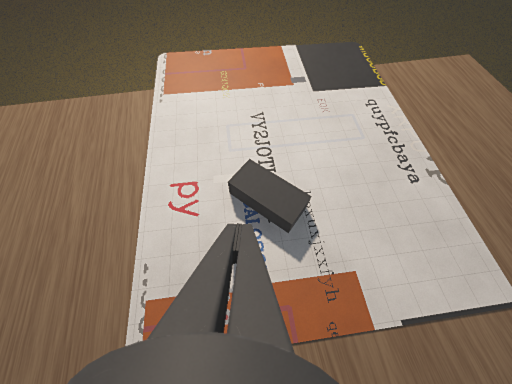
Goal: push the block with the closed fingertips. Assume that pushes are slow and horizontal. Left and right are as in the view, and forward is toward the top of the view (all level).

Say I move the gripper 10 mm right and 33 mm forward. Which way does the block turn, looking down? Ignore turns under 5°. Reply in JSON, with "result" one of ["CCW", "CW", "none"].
{"result": "CW"}

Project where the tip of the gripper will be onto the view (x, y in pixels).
(253, 190)

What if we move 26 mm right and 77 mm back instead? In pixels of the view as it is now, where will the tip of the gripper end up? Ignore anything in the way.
(279, 355)
